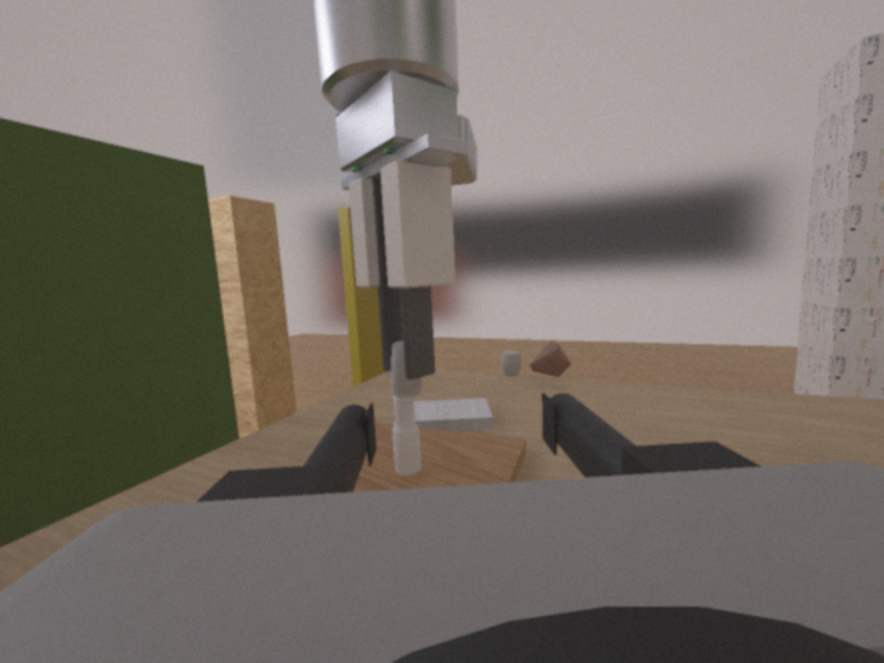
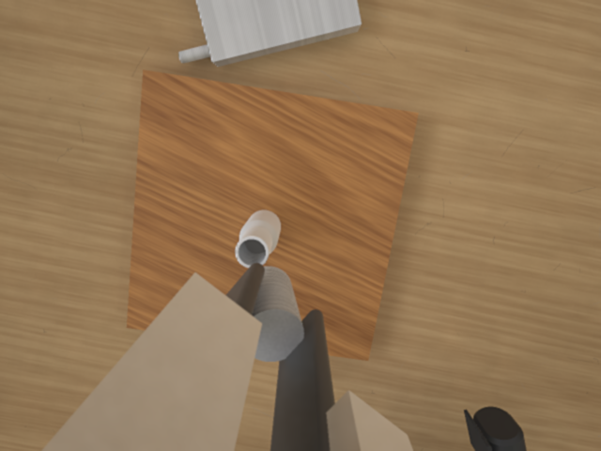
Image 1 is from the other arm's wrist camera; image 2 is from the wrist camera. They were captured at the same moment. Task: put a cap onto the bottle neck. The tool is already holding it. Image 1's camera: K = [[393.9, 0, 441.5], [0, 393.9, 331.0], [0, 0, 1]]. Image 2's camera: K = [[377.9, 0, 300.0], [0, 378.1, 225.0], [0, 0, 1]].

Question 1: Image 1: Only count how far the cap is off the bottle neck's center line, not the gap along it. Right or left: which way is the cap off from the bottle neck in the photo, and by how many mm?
Right, 2 mm

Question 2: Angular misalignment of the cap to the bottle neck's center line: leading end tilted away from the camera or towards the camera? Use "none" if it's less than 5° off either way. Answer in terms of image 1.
Away

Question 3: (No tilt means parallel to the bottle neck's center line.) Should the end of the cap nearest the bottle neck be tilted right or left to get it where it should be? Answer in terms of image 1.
right

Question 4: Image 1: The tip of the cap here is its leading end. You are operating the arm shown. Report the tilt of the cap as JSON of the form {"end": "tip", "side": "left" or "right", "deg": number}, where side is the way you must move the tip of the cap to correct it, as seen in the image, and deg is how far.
{"end": "tip", "side": "right", "deg": 5}

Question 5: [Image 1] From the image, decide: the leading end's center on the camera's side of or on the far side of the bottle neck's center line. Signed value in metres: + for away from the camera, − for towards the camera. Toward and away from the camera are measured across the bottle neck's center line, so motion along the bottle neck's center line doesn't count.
-0.012
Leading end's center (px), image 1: x=406, y=391
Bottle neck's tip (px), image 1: x=403, y=395
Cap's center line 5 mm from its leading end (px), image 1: x=406, y=382
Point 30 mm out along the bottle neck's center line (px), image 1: x=400, y=345
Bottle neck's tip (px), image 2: x=251, y=252
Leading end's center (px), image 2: x=266, y=288
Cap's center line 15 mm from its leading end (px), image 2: x=270, y=312
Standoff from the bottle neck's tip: 0.006 m
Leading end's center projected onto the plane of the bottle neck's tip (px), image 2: x=268, y=282
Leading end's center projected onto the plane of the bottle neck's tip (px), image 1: x=406, y=401
